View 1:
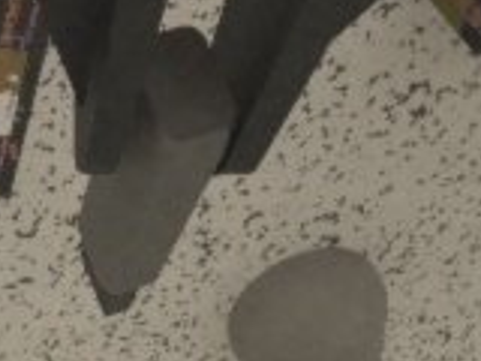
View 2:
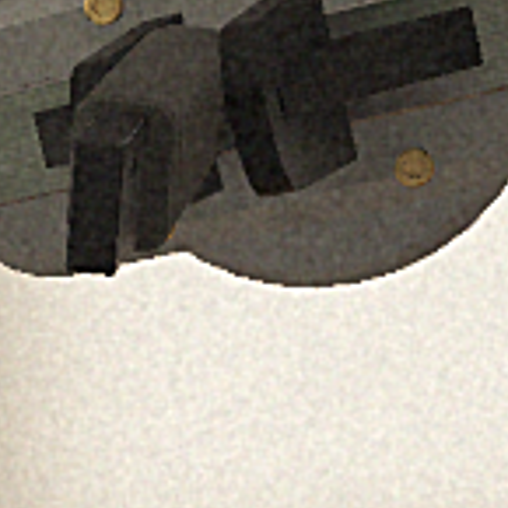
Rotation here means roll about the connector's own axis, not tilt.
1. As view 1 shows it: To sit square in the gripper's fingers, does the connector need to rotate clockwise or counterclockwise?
Clockwise

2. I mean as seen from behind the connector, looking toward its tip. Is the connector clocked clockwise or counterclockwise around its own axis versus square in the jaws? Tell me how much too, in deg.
Counterclockwise, 20°

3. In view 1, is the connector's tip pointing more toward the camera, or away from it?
Away
